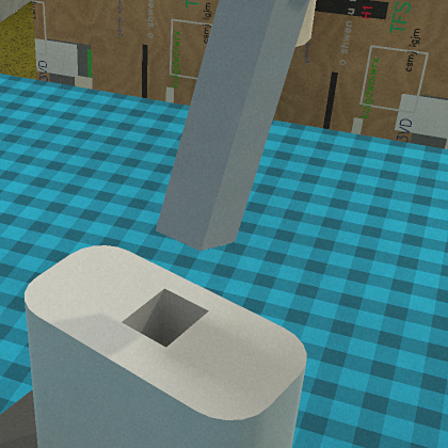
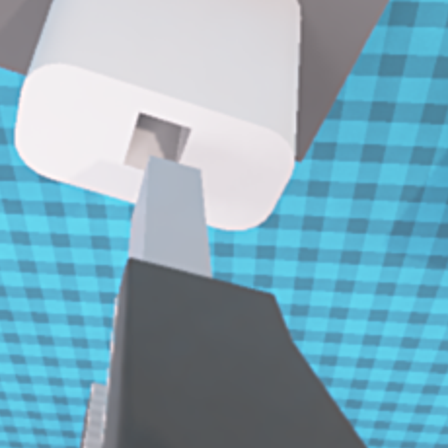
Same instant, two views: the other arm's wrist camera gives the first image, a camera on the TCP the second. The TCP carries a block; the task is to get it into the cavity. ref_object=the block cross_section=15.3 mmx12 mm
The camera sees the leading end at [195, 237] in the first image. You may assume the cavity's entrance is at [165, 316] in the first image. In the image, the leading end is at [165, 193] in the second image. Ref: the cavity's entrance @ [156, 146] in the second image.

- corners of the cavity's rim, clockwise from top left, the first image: [121, 322], [164, 288], [209, 311], [166, 347]
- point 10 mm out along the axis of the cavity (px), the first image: [166, 283]
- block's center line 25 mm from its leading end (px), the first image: [227, 129]
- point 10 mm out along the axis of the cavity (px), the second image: [151, 173]
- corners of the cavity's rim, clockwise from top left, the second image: [138, 111], [192, 128], [172, 179], [122, 164]
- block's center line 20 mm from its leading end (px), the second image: [165, 229]
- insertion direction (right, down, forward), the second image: [0.12, -0.82, 0.55]
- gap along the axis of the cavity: 21.6 mm
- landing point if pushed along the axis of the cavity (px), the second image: [176, 133]
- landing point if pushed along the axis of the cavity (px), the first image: [191, 310]
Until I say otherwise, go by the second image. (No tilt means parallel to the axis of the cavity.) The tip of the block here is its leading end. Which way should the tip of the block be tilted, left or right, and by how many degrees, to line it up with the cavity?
Right, 3 degrees
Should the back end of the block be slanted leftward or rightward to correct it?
It should be slanted leftward.
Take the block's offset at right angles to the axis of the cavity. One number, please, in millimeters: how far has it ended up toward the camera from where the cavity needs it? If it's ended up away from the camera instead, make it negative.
+5.1 mm
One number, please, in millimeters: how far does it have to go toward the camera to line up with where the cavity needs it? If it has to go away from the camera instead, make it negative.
-5.1 mm
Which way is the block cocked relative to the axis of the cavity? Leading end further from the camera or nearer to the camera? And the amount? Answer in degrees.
further, 22 degrees
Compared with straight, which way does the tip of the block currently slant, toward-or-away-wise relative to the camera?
Away from the camera
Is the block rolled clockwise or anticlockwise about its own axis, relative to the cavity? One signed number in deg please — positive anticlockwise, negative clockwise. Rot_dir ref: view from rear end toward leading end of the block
2
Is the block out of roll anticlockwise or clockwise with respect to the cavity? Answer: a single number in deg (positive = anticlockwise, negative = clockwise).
2
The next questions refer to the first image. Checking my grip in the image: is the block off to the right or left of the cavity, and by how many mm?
Right, 6.0 mm
